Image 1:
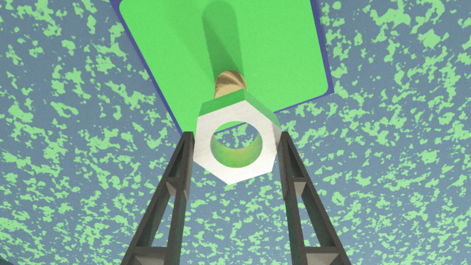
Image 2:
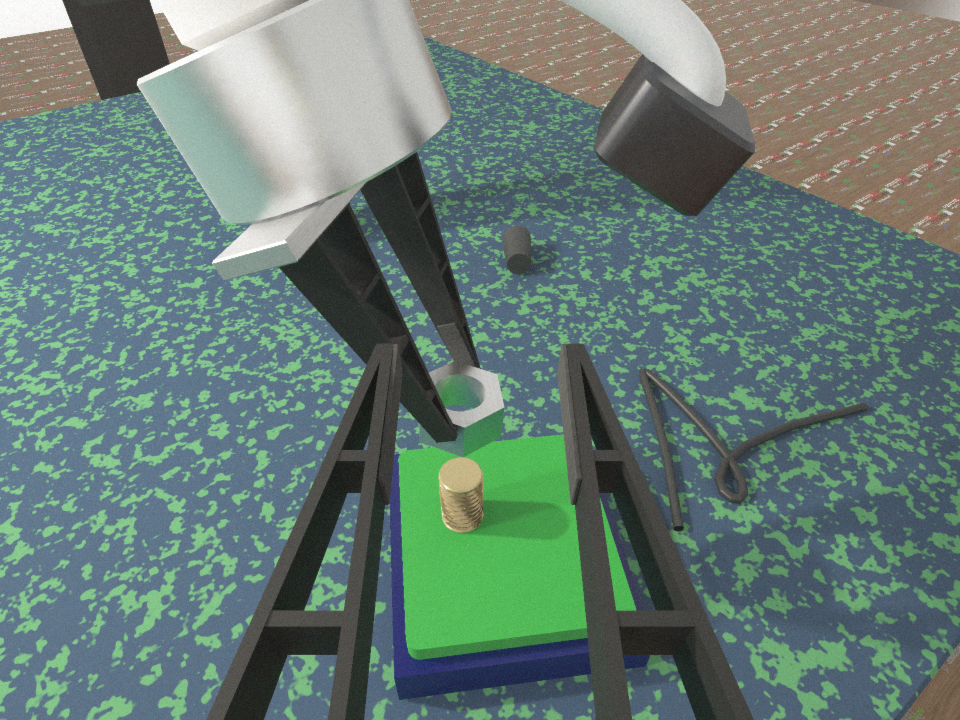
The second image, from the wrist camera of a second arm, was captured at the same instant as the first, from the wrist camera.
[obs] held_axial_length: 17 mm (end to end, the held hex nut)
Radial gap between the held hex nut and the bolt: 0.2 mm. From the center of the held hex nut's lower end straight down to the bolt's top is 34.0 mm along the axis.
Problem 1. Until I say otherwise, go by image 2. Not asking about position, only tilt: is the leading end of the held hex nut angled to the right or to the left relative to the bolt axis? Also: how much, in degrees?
3° left
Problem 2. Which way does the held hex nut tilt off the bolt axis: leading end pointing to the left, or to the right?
Left
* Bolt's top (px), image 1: (231,101)
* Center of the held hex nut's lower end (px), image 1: (235,128)
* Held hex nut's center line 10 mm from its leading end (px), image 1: (236,137)
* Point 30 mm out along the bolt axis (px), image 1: (233,124)
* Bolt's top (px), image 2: (460,473)
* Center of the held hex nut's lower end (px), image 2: (458,422)
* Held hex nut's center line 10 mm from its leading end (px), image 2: (459,405)
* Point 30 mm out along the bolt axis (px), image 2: (458,427)
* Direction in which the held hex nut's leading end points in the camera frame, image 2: [-0.05, 0.75, 0.65]
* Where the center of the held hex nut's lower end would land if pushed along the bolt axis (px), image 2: (460,475)
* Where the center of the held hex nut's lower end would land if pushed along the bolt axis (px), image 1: (233,101)
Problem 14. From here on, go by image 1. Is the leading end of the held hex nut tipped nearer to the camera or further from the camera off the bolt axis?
Further
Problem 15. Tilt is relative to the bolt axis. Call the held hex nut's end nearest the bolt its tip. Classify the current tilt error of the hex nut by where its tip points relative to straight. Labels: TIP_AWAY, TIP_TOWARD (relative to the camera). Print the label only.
TIP_AWAY
